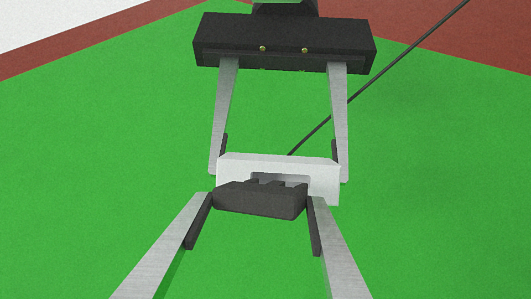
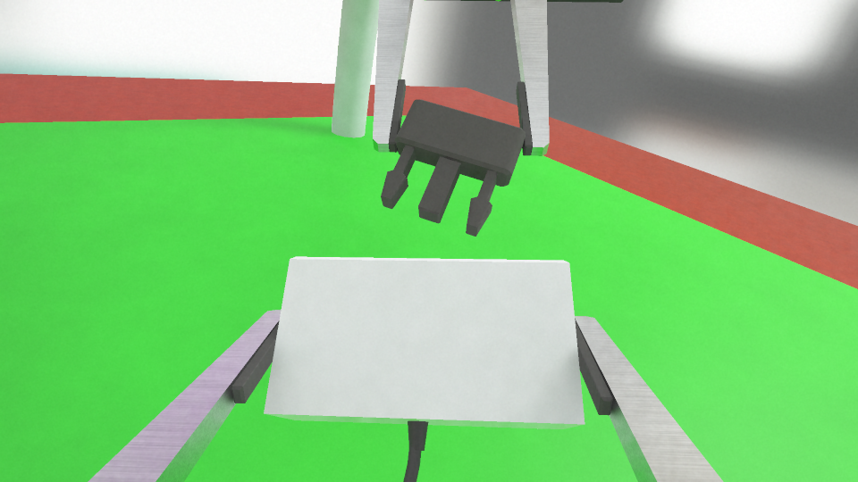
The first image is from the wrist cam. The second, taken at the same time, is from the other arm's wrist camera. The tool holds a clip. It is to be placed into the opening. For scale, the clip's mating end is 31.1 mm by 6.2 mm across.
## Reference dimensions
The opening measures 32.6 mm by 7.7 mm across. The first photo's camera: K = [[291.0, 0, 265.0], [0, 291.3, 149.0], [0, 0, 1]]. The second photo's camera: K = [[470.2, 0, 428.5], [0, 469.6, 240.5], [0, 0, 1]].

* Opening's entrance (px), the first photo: (280,180)
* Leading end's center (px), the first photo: (279,186)
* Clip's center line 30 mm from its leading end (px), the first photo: (255,201)
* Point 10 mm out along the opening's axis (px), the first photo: (280,184)
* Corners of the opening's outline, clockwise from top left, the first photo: (250,171), (310,175), (309,189), (249,185)
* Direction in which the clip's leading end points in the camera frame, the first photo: [0.36, -0.07, 0.93]
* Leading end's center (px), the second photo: (428,216)
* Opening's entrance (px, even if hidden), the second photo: (424,270)
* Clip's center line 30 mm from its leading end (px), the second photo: (464,132)
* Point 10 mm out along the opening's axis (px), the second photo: (425,236)
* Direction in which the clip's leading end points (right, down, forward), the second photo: [-0.36, 0.86, -0.37]
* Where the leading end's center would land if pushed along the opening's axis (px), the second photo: (426,270)
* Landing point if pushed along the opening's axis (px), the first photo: (279,180)

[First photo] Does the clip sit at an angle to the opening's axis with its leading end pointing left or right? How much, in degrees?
Right, 19°

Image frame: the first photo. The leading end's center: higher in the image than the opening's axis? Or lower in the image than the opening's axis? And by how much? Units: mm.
0.0 mm

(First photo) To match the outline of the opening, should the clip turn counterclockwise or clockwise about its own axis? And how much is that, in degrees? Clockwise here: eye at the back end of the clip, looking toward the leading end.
Clockwise, 1°

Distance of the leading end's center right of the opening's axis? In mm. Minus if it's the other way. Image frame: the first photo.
-0.6

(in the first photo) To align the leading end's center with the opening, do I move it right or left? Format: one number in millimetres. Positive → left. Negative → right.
-0.6

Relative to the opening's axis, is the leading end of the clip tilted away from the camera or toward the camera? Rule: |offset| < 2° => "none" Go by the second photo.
none

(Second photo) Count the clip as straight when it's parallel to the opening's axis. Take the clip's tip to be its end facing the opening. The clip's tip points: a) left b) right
a
